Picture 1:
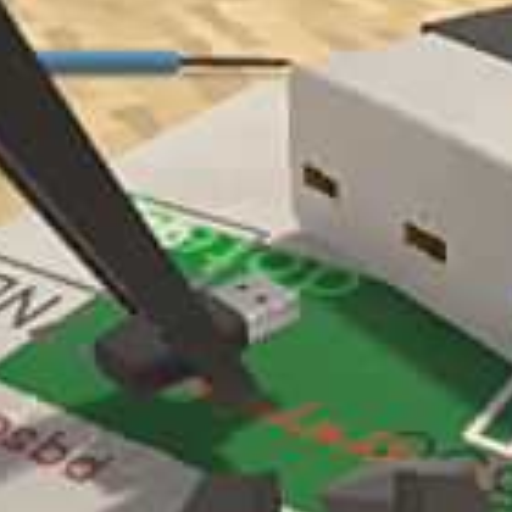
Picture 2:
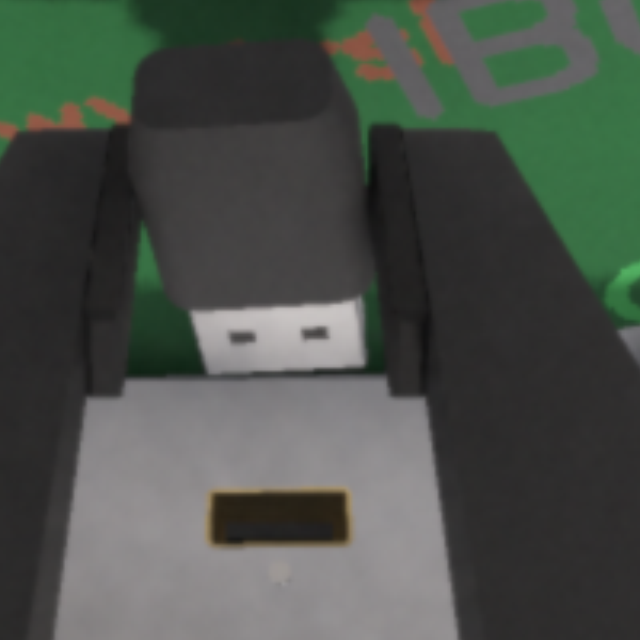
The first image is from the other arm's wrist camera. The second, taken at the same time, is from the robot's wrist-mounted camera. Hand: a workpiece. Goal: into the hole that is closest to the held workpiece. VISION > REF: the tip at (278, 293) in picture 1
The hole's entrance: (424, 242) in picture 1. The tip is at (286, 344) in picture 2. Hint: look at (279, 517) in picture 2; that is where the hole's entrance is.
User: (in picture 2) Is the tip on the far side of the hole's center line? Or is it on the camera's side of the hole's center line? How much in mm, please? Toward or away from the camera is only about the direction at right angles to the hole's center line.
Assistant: camera's side, 0.2 mm

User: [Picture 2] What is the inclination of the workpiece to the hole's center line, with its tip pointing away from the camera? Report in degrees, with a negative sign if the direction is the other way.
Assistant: 0.0

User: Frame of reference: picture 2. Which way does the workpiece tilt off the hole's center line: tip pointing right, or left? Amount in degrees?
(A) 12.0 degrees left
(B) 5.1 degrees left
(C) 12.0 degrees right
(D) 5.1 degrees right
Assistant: D

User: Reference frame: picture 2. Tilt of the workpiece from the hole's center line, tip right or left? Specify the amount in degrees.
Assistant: right, 5.1 degrees

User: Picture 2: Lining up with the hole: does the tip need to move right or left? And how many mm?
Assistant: left, 0.9 mm

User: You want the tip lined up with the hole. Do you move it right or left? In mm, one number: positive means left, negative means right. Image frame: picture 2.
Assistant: 0.9

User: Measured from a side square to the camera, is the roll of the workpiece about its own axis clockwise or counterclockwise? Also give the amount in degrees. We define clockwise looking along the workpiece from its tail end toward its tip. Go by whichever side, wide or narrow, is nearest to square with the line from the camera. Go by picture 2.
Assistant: clockwise, 9.9 degrees
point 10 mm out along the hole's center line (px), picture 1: (383, 257)
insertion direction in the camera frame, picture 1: [0.80, -0.35, 0.48]
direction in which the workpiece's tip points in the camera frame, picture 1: [0.74, -0.39, 0.54]
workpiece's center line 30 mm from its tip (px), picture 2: (239, 118)
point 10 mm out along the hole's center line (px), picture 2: (277, 469)
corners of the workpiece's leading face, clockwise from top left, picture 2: (207, 322), (364, 313), (366, 367), (206, 375)
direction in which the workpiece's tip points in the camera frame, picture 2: [0.11, 0.62, 0.78]
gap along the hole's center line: 32.4 mm
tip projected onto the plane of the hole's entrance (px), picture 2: (289, 519)
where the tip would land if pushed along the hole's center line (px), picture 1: (421, 239)

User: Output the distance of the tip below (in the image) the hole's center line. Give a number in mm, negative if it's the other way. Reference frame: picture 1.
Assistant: -0.7

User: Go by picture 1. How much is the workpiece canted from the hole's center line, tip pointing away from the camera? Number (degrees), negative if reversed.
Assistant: 4.2

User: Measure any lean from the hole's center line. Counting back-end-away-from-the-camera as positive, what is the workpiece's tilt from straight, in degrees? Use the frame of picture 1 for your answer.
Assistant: -4.2 degrees
